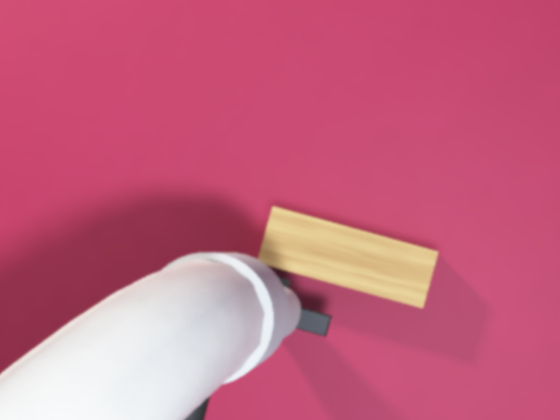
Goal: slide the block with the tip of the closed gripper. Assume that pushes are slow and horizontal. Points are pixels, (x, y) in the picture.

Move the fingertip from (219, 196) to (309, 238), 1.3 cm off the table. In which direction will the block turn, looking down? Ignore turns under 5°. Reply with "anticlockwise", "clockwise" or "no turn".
no turn
